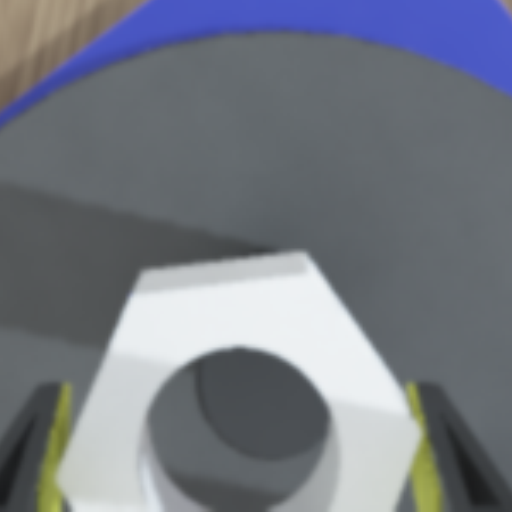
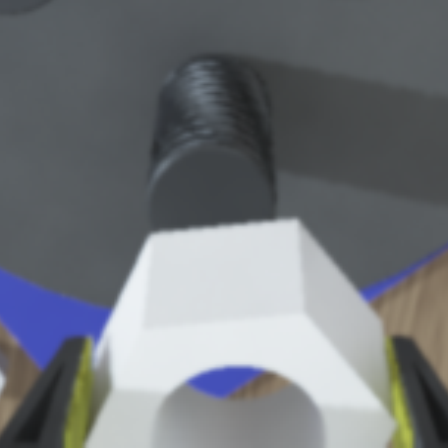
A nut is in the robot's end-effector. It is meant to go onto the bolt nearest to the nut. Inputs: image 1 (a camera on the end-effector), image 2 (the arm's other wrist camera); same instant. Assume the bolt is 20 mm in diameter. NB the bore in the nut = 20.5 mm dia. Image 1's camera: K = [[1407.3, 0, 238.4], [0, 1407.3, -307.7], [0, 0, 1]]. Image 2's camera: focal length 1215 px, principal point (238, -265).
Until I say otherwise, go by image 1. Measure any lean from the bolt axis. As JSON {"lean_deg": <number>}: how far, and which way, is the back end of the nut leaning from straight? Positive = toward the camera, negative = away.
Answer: {"lean_deg": 4}
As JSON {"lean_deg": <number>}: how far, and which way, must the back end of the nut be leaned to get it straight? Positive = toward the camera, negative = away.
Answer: {"lean_deg": -4}
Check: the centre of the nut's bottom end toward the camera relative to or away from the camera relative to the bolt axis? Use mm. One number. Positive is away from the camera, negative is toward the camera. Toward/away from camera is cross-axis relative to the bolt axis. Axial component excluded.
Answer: -3.5
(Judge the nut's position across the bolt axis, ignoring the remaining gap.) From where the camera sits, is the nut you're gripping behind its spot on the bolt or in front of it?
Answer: In front
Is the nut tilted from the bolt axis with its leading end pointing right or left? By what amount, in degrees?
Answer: 0 degrees
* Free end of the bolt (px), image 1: (271, 381)
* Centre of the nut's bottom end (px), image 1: (238, 413)
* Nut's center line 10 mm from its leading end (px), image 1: (238, 437)
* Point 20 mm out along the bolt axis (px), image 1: (275, 433)
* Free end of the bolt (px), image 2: (210, 205)
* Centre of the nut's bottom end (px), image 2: (238, 333)
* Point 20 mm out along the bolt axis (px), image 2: (207, 290)
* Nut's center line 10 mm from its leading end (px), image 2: (238, 392)
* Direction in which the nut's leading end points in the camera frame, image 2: [0.00, -0.25, 0.97]
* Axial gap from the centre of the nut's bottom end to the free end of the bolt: 23.9 mm
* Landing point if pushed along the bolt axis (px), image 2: (238, 226)
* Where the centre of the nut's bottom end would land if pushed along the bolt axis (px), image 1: (239, 353)
